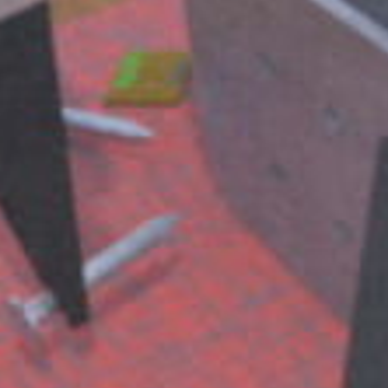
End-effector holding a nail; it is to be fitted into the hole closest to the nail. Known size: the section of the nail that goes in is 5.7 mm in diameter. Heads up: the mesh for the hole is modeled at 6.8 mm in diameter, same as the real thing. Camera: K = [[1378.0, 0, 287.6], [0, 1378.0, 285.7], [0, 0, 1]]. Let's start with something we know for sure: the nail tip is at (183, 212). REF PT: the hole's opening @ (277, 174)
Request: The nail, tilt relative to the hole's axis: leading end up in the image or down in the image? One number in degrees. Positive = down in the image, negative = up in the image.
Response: -11

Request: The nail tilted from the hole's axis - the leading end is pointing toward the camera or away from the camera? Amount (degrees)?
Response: away, 11 degrees
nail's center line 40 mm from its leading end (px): (53, 300)
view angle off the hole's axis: 68 degrees
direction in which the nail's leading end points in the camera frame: [0.70, -0.52, 0.49]
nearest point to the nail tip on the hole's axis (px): (182, 212)
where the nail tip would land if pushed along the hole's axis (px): (278, 175)
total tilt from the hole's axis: 15 degrees
